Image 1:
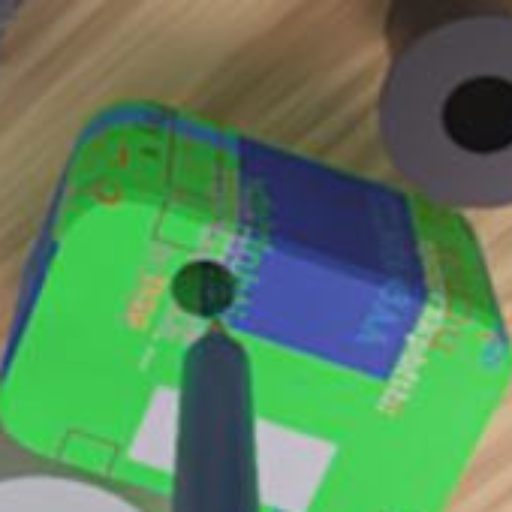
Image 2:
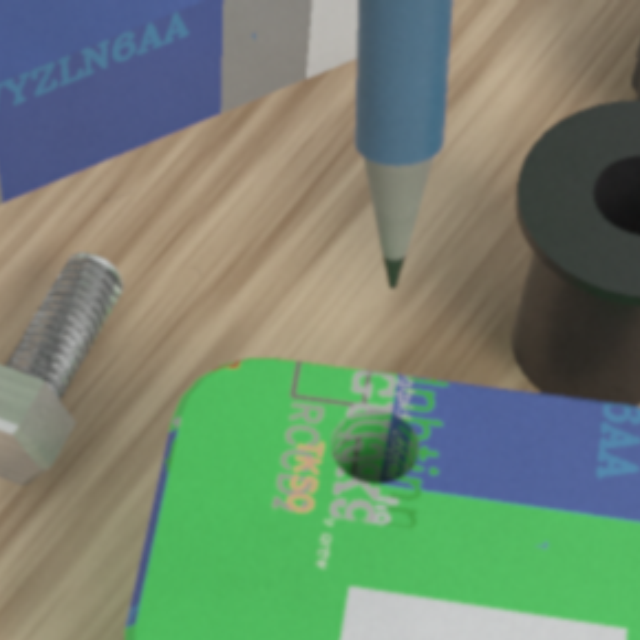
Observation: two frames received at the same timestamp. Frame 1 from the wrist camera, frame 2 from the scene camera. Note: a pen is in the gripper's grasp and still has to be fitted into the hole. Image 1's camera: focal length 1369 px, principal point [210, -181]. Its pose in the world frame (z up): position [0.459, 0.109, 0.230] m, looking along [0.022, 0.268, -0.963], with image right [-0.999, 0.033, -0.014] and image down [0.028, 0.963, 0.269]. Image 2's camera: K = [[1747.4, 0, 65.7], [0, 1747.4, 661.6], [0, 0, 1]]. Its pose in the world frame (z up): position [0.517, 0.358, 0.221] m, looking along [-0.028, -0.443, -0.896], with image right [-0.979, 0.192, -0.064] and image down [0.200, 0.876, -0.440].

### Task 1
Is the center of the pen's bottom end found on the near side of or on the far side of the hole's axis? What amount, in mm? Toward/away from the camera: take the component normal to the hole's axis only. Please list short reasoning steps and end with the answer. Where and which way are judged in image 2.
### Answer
Image 2: leading end at [392, 286], hole at [375, 446]
Image 1: leading end at [216, 320], hole at [204, 288]
Let g be the gap along the axis, d the offset away from image 2's camera, and s the offset to the right in image 2
s ≈ -1.1 mm
In image 2 it looks 18.7 mm out along the axis: 0.55 g + 0.83 d = 18.7
In image 1 it looks 4.5 mm out along the axis: 0.57 g - 0.78 d + 0.28 s = 4.5
Solving: g = 20.6 mm, d = 8.9 mm
Answer: Far side, 8.9 mm
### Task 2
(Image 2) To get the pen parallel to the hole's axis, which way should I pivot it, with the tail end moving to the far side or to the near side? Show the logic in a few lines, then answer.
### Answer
If it were straight, the pen would be seen about 39° from end-on
It's seen about 55° from end-on
Its tail end leans 55 - 39 = 16° to the far side, so its leading end points to the near side
Answer: Near side
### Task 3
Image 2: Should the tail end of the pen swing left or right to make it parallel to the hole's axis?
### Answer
Right
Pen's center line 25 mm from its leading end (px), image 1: [216, 386]
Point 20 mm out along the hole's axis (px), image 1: [201, 367]
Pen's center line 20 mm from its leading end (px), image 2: [399, 133]
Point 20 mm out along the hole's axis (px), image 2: [391, 351]
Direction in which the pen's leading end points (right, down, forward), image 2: [0.10, 0.68, 0.73]
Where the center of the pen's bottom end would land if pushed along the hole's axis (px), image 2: [376, 387]
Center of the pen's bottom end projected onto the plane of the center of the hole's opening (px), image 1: [217, 242]
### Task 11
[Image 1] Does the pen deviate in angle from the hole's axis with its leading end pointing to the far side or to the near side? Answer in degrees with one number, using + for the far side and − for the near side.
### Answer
17
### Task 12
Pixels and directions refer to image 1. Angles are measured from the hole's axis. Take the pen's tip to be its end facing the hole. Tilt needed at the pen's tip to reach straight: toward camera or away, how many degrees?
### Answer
Toward, 17°
